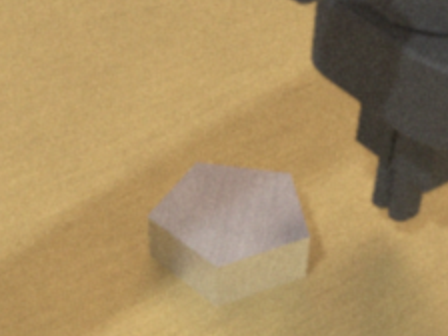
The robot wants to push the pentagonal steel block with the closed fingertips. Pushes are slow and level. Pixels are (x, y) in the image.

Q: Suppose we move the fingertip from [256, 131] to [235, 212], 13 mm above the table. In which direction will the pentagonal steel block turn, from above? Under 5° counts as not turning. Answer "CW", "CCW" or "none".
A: none
